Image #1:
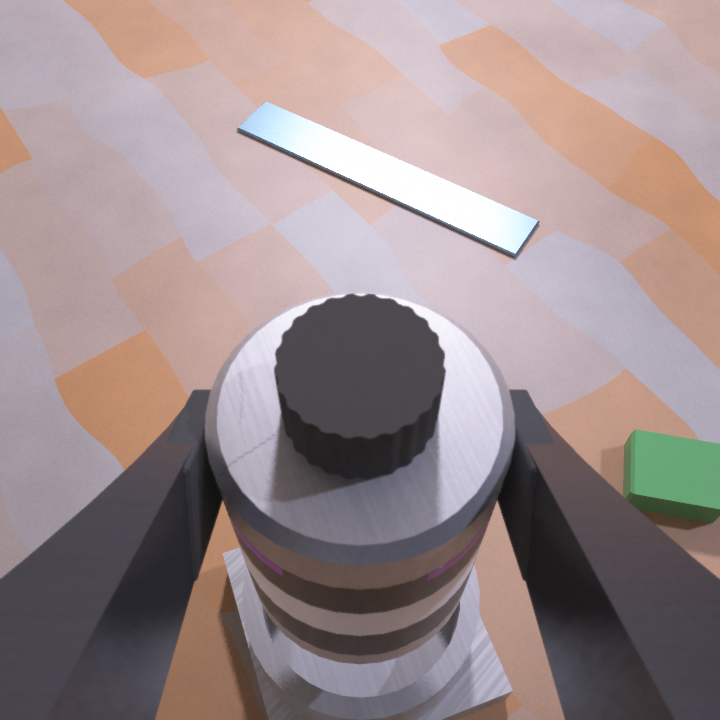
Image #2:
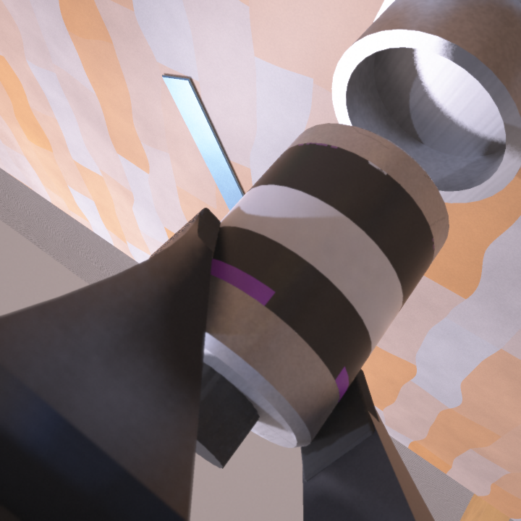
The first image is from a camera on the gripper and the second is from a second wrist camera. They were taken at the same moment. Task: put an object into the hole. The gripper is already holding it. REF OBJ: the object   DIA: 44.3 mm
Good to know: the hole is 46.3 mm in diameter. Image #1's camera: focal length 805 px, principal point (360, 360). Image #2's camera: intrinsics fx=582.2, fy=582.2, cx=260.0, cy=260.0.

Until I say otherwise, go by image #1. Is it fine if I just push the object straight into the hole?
Yes. It's lined up and straight, so slide it straight in.
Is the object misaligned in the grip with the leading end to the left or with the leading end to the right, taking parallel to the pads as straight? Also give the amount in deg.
0°
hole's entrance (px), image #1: (361, 591)
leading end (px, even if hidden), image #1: (360, 553)
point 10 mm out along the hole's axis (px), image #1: (361, 578)
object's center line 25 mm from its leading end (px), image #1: (360, 506)
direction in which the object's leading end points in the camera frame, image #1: [0.00, 0.54, 0.84]
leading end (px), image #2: (368, 191)
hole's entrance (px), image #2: (419, 125)
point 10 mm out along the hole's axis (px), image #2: (401, 149)
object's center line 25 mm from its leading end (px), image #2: (313, 262)
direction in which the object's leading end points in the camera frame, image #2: [0.59, -0.70, 0.39]
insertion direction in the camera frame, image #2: [0.59, -0.70, 0.39]
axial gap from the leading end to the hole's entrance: 27 mm
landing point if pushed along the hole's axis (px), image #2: (421, 125)
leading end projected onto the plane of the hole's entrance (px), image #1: (360, 592)
